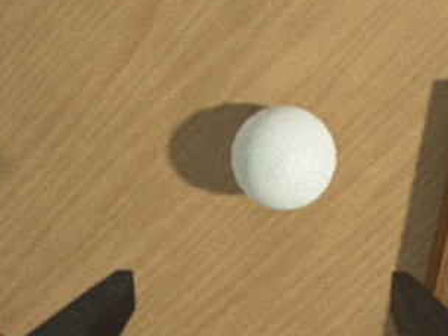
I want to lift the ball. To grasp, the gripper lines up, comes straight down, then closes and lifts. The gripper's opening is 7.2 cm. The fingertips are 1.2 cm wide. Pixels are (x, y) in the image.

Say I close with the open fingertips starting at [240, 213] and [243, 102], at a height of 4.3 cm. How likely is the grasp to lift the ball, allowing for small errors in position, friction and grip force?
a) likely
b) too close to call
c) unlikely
b
